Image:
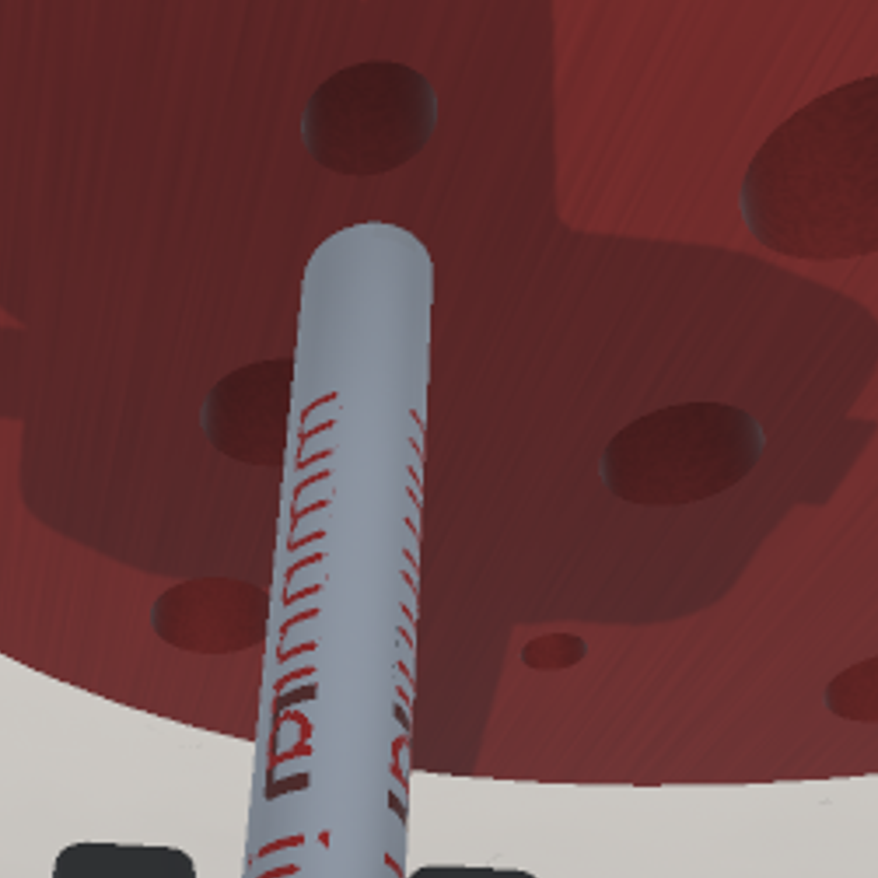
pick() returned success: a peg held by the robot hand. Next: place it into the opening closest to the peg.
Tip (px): x=367, y=276
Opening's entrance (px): x=368, y=120
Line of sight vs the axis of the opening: 52 degrees
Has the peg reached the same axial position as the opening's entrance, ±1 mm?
No
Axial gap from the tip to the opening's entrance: 16.7 mm
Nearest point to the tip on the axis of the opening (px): x=375, y=278
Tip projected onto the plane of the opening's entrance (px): x=361, y=118
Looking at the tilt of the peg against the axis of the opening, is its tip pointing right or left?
Right
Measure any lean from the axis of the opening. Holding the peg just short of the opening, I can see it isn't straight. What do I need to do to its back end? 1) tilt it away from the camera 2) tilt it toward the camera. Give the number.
1
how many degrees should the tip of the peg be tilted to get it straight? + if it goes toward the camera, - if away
+5°
